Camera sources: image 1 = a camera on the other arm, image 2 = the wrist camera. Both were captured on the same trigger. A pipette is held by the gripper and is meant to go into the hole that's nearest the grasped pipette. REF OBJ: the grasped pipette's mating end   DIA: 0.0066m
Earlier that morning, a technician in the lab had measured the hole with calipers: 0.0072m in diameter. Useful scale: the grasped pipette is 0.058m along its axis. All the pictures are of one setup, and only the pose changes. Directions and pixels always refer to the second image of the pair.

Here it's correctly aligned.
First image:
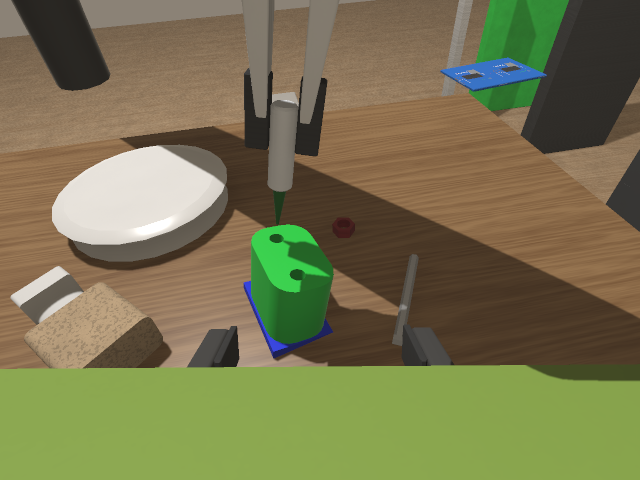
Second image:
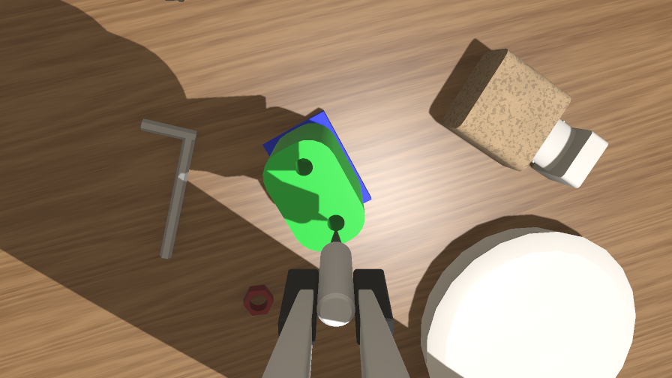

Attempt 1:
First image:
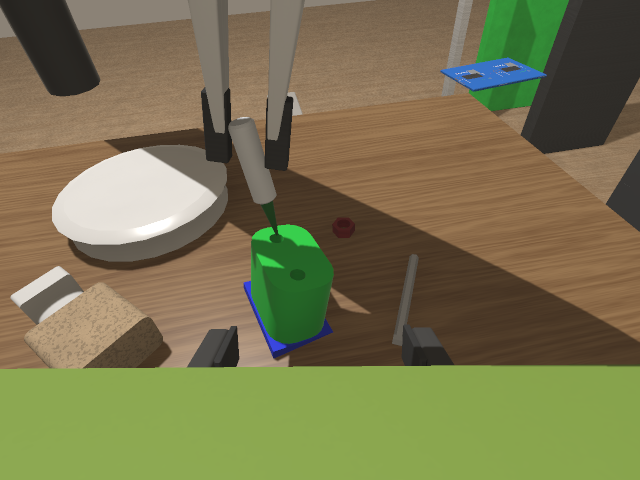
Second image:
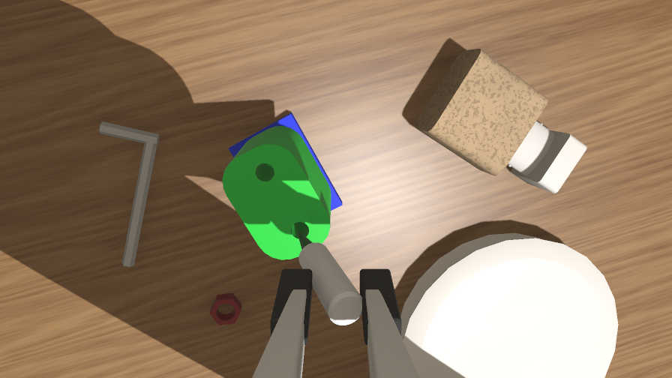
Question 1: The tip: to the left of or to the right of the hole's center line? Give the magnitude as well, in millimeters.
0.2 mm left
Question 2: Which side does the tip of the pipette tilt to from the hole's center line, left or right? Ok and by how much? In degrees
18° left
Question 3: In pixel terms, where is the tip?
[299, 233]
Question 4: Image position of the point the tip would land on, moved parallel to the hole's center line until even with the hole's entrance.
[299, 230]
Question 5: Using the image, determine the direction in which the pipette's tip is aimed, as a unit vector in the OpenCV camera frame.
[-0.31, -0.30, 0.90]

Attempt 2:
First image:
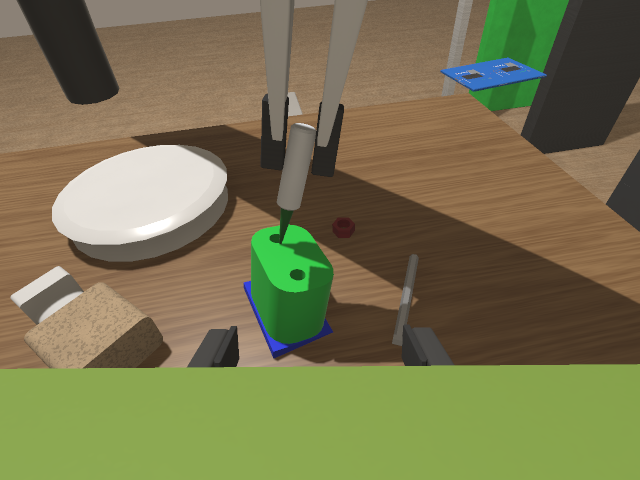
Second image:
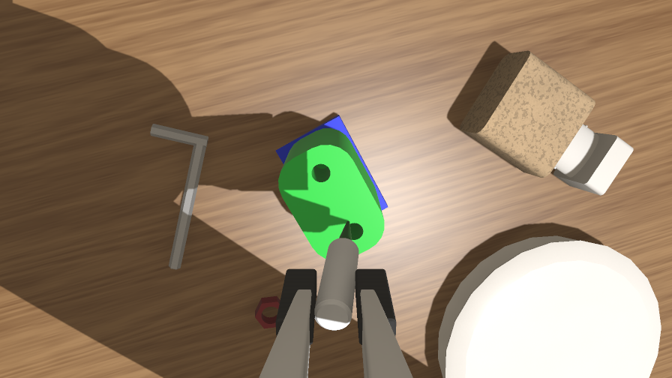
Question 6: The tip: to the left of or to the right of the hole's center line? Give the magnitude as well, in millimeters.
2.0 mm left
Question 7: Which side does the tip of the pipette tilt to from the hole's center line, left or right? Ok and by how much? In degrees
6° right
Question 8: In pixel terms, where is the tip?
[348, 222]
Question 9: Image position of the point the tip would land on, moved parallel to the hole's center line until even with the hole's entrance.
[348, 221]
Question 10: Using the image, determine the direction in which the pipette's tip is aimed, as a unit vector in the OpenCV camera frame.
[0.10, -0.40, 0.91]
